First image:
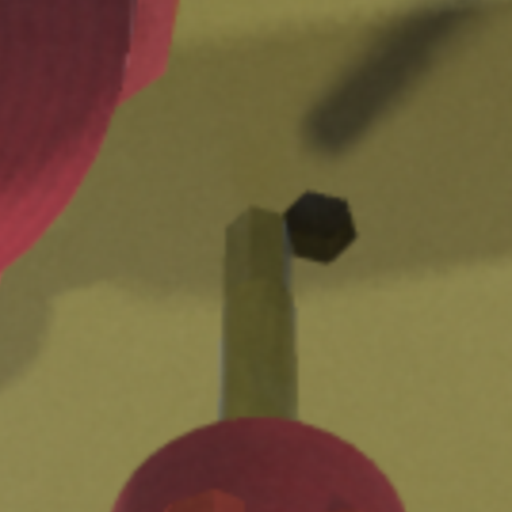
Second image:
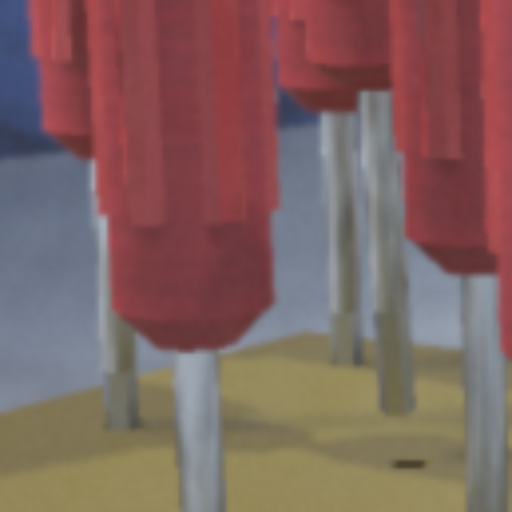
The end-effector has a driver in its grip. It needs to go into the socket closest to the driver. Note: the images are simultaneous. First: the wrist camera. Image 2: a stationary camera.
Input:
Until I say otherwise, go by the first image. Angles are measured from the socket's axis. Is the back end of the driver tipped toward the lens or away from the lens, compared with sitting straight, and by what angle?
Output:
Away from the lens, 3.2°
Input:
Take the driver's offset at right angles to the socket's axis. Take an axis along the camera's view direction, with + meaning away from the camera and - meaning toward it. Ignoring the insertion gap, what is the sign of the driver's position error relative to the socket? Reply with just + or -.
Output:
-
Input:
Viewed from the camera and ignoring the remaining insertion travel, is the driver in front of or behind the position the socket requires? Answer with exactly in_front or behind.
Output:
in_front
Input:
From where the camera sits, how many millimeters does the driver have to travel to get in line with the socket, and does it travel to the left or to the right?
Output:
3 mm, to the right
